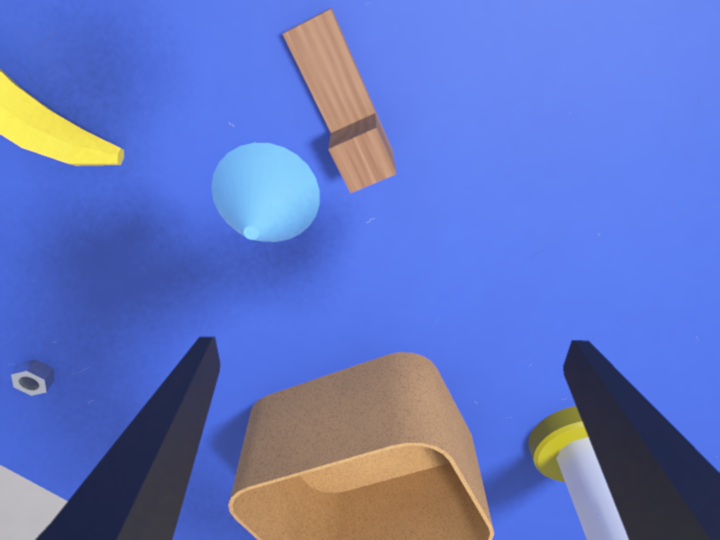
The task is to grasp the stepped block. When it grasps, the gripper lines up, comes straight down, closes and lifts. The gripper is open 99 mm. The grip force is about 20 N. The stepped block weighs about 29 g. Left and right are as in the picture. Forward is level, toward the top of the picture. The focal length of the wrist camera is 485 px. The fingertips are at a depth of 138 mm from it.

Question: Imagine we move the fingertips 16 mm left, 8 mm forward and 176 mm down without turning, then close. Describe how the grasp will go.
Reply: It's held firmly, and lifts cleanly.

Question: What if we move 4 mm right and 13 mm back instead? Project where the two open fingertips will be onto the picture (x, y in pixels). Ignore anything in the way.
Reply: (239, 382) and (570, 386)

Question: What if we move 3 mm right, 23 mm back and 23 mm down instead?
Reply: (252, 353) and (535, 355)

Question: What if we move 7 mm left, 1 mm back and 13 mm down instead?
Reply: (205, 322) and (527, 325)

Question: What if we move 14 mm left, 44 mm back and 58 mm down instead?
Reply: (235, 332) and (463, 334)

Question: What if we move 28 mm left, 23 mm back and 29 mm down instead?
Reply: (171, 341) and (446, 344)

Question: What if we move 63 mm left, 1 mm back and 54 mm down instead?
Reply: (87, 253) and (349, 255)

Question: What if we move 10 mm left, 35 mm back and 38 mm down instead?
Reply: (229, 350) and (484, 352)
